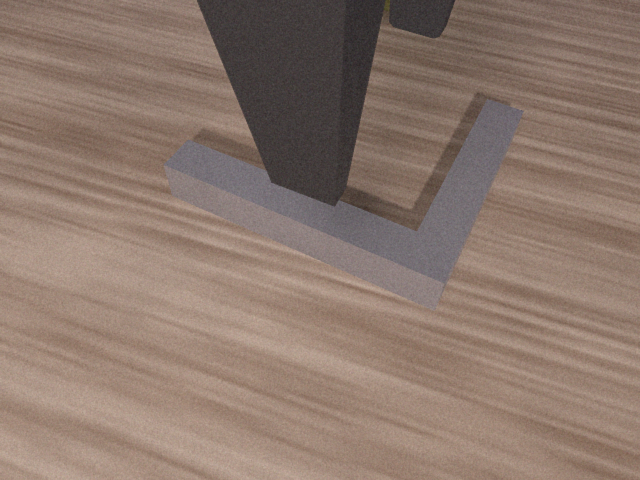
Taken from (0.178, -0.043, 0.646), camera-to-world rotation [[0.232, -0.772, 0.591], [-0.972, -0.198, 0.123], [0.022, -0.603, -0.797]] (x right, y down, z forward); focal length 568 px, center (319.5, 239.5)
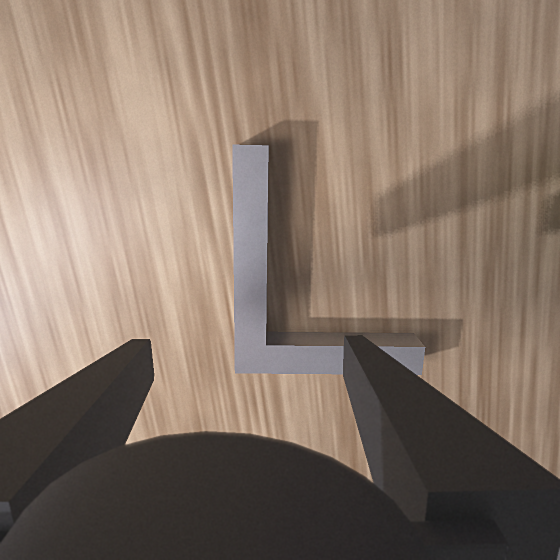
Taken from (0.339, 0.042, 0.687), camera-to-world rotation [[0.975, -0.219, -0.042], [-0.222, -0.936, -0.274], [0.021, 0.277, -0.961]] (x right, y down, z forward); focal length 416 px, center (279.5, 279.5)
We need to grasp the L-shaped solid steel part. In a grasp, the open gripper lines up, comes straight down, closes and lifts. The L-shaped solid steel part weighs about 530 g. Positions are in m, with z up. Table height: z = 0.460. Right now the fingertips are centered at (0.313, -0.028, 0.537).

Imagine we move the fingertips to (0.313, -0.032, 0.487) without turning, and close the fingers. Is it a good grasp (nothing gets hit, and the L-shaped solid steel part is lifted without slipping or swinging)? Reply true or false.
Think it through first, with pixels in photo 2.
Open fingertips: (182, 320) and (329, 318)
Their height above the table: 0.027 m
Way in: clear.
Between the pads: nothing. They close 0.008 m short of it.
Answer: false

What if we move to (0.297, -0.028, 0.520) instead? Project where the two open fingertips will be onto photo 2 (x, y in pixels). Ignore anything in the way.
(126, 348) and (299, 345)

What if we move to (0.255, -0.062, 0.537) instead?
(44, 458) and (223, 454)
